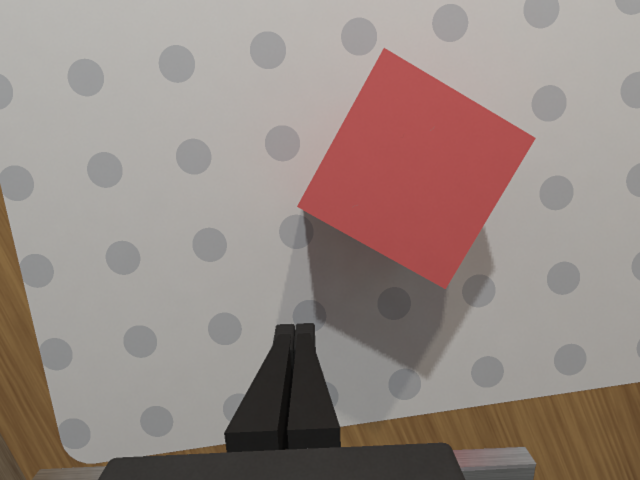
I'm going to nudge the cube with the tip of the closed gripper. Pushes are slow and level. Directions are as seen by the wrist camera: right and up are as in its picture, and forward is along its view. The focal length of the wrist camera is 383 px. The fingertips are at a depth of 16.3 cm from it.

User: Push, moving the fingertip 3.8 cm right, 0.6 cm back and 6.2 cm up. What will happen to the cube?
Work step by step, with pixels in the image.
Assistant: The push goes from [296, 341] to [387, 193].
In the image, it goes mostly up.
The center of mass is at [396, 177].
The push's line passes through the center of mass.
Pushing up, through the center of mass, slides it with almost no turn.
Answer: It slides along with almost no turn.
